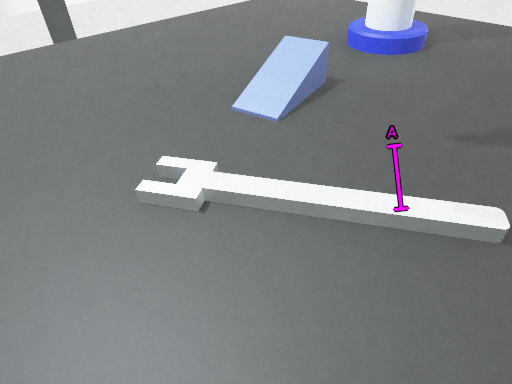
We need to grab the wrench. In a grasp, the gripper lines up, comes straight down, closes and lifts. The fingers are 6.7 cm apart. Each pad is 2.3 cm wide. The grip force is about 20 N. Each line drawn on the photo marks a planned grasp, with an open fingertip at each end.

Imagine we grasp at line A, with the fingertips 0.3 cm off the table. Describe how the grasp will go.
A finger hits the wrench on the way in.
